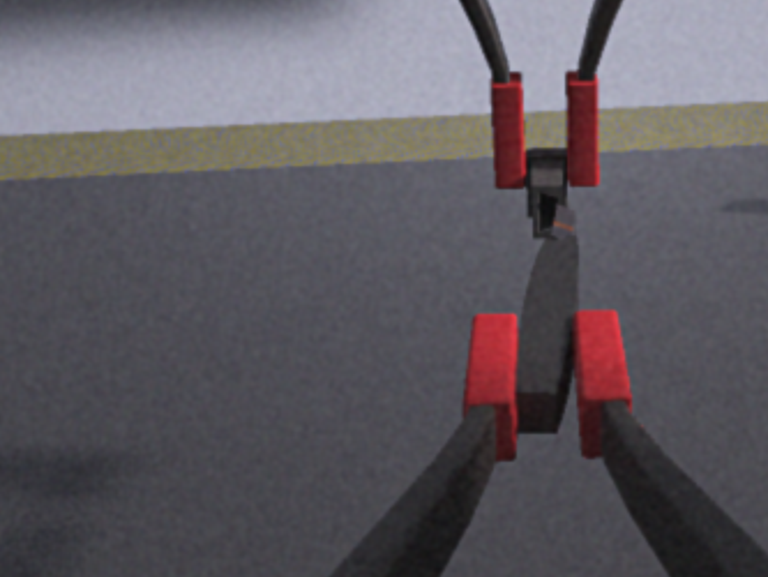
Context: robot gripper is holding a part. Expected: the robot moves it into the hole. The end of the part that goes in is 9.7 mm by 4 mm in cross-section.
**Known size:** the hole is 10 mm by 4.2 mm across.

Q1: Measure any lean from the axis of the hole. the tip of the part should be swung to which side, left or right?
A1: left
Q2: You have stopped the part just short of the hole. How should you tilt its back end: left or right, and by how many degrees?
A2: Right, 5°
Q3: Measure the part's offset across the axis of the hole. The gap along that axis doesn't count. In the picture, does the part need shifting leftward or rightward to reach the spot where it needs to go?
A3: It needs shifting leftward.
